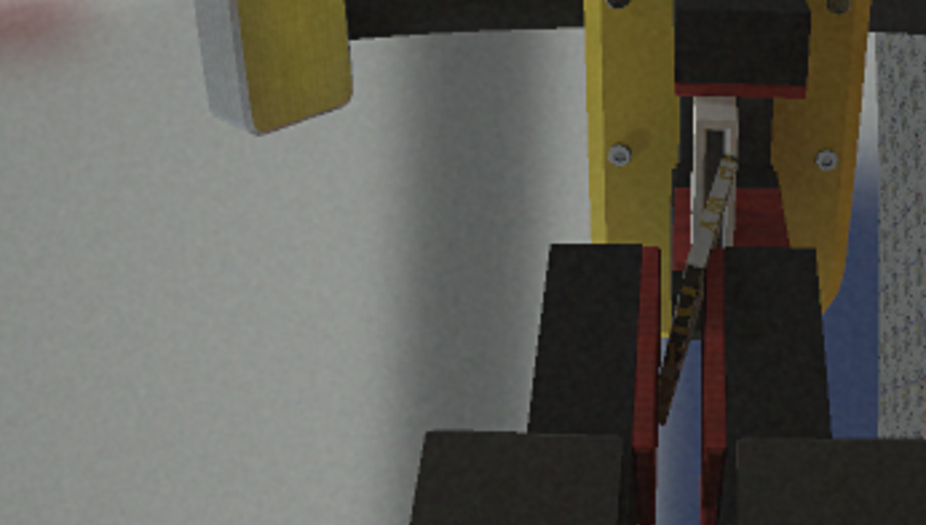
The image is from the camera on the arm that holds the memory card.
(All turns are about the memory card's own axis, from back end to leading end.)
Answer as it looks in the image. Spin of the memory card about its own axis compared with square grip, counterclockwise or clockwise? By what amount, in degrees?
Clockwise, 11°
